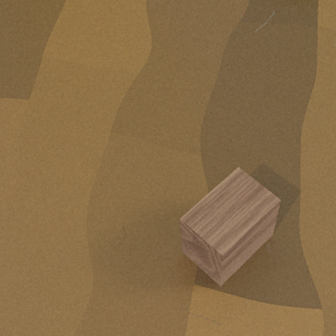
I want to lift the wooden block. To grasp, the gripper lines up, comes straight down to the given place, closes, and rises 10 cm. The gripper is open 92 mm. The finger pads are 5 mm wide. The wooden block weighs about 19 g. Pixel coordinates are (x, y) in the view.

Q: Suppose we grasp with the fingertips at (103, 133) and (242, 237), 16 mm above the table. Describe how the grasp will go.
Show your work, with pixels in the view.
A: Way in: a finger hits the wooden block at (251, 219).
Answer: A finger hits the wooden block on the way in.
